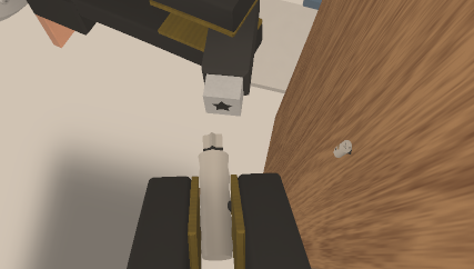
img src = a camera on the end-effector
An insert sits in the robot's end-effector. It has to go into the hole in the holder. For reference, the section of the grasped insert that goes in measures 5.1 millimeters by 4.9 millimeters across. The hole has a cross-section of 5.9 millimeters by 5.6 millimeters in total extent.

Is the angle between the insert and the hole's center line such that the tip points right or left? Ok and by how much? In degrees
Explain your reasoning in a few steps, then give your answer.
Tip at x=212, y=135
30 mm back along its center line: x=217, y=249
If it were straight, that would be at x=195, y=248
The difference has a component of 21.5 px right
At about 4.08 px/mm, that's 21.5 / 4.08 = 5.3 mm
Its rear end leans asin(5.3 / 30) = 10° that way, so its tip points left
Answer: 10 deg left
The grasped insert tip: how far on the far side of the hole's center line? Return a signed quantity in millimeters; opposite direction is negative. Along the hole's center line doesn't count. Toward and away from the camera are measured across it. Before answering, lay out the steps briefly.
Tip at x=212, y=135, hole at x=222, y=106
Gap along the axis ≈ 9.4 mm
Pushed straight in, it lands at x=217, y=104
Its miss has a component of 1.3 px towards the camera
Scale that way ≈ 1.63 px/mm
Offset = 1.3 / 1.63 = 0.8 mm
Answer: -0.8
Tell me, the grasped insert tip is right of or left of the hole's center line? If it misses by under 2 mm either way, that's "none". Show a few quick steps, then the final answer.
Tip at x=212, y=135, hole at x=222, y=106
Gap along the axis ≈ 9.4 mm
Pushed straight in, it lands at x=217, y=104
Its miss has a component of 4.8 px left
Scale that way ≈ 3.68 px/mm
Offset = 4.8 / 3.68 = 1.3 mm
Answer: none
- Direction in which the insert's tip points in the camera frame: [-0.04, -0.94, 0.34]
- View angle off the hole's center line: 64 deg
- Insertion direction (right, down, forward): [0.14, -0.93, 0.33]
